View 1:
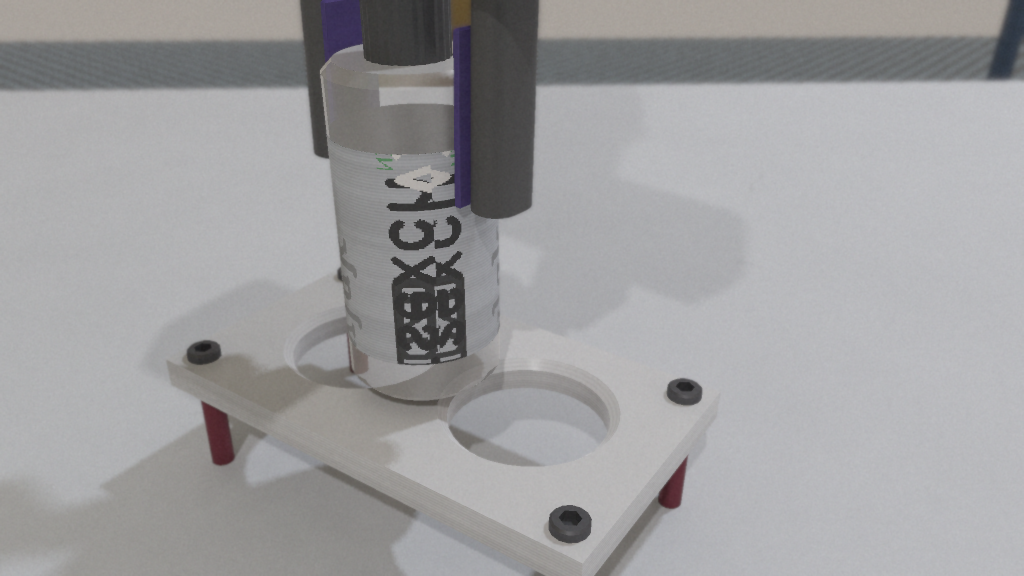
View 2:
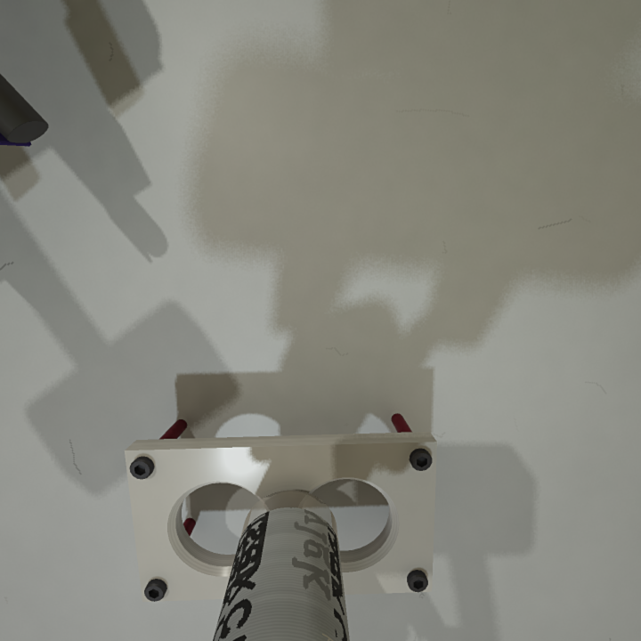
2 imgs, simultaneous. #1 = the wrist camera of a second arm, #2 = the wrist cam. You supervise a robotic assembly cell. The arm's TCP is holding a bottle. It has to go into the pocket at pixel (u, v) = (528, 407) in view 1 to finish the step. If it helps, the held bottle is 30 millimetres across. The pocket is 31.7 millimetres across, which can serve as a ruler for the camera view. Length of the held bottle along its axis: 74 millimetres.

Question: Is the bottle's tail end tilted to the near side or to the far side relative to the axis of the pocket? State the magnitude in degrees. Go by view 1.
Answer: 0°
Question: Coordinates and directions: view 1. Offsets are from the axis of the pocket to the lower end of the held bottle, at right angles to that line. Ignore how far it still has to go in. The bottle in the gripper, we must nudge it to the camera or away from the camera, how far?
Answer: To the camera, 12 mm.
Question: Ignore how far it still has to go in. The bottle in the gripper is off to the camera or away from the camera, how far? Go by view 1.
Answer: Away from the camera, 12 mm.
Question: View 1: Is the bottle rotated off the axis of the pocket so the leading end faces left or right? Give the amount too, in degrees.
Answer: 1° right
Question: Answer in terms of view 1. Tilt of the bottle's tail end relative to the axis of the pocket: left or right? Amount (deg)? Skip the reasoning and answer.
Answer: 1° left
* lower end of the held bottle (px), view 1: (426, 363)
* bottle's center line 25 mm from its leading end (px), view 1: (420, 252)
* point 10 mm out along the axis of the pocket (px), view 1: (529, 363)
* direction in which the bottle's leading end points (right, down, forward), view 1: [0.01, 0.88, 0.48]
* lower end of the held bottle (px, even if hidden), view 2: (290, 528)
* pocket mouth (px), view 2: (221, 530)
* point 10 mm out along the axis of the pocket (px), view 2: (210, 557)
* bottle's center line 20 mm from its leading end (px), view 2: (286, 590)
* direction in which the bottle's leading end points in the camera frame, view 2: [-0.04, -0.14, 0.99]
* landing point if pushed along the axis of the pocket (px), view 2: (291, 522)
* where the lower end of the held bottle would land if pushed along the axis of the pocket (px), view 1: (427, 373)
